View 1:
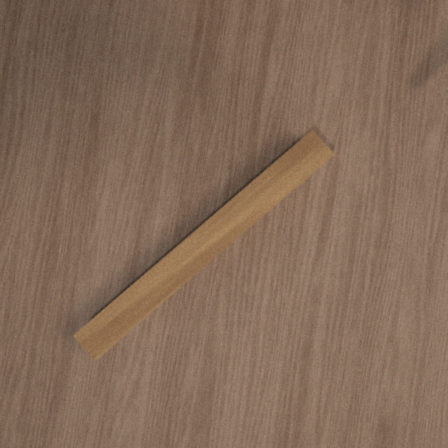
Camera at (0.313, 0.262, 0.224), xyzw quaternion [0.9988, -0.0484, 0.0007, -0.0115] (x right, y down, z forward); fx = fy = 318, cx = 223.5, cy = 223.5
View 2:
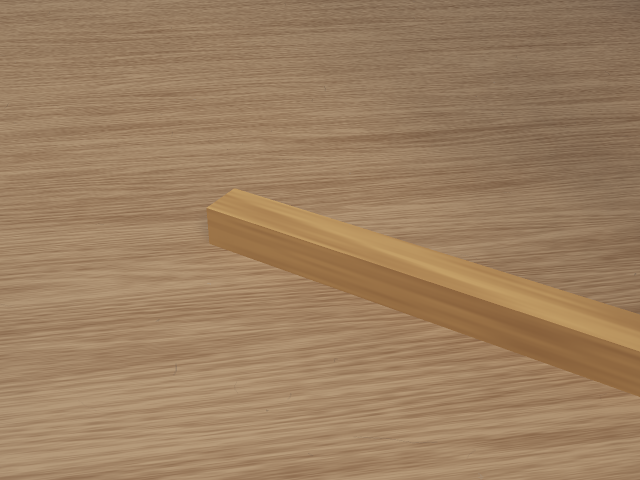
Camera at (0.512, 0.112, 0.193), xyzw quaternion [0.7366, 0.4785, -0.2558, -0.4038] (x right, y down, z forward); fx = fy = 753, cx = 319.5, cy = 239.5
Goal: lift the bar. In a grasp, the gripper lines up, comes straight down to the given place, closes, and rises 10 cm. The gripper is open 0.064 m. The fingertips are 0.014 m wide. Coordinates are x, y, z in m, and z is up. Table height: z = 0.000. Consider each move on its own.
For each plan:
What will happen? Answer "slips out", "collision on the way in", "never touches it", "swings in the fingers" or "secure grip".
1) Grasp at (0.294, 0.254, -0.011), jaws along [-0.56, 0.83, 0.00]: collision on the way in
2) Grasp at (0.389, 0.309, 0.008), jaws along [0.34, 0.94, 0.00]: slips out
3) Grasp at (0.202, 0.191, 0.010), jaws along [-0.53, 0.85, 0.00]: never touches it
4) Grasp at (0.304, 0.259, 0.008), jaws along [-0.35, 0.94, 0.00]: slips out
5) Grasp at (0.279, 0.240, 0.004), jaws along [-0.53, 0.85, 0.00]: secure grip
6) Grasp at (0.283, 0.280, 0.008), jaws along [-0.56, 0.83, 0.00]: collision on the way in
